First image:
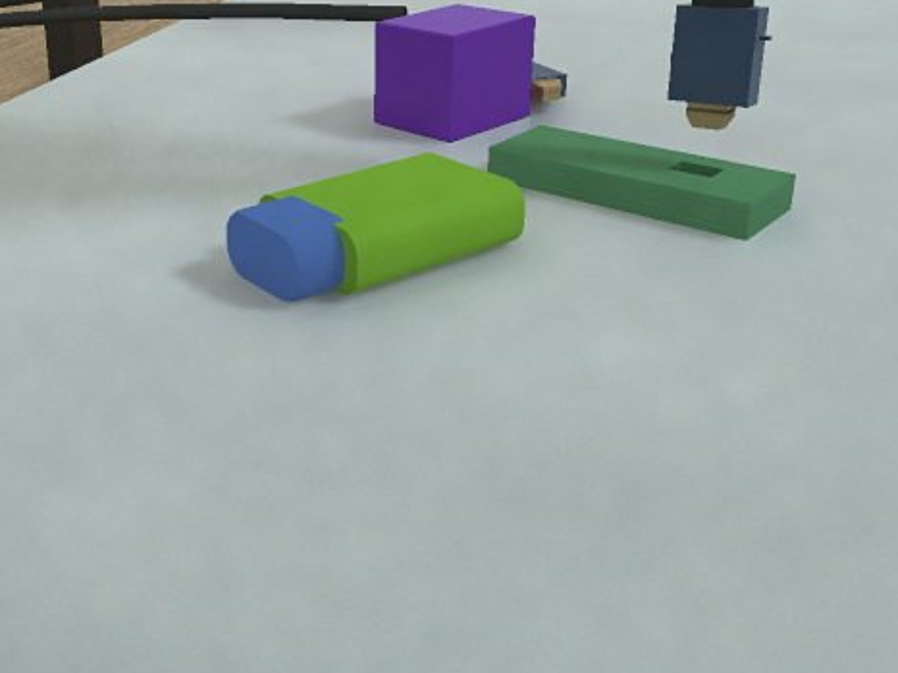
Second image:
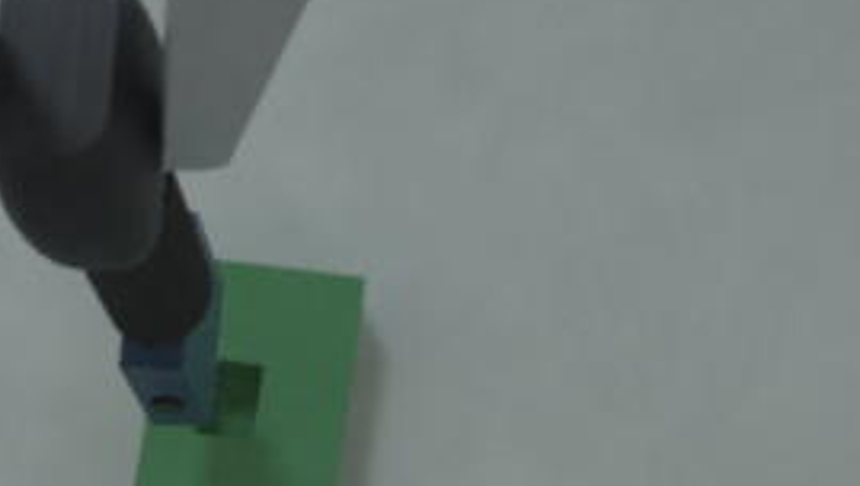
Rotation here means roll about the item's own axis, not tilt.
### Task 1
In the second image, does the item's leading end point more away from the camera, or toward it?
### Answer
Away
